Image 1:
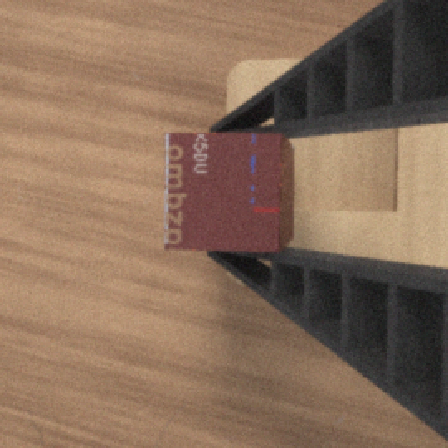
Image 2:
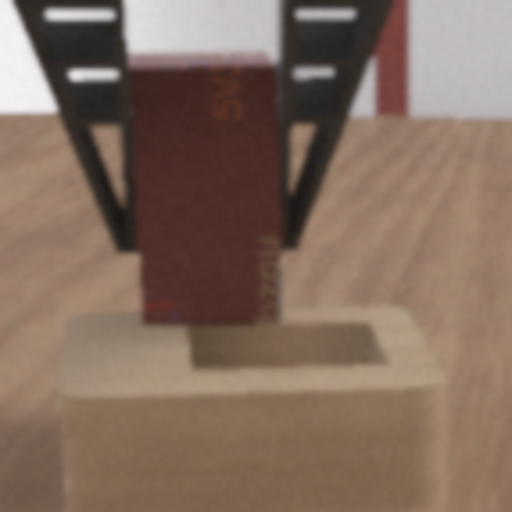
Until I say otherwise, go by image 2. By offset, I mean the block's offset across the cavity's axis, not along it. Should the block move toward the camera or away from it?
toward
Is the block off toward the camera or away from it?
away
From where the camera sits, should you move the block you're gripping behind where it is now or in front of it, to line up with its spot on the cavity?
In front
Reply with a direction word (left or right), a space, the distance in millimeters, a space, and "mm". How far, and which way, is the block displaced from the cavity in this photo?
left 10 mm
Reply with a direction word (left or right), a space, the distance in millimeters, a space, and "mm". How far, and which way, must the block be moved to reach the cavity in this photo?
right 10 mm
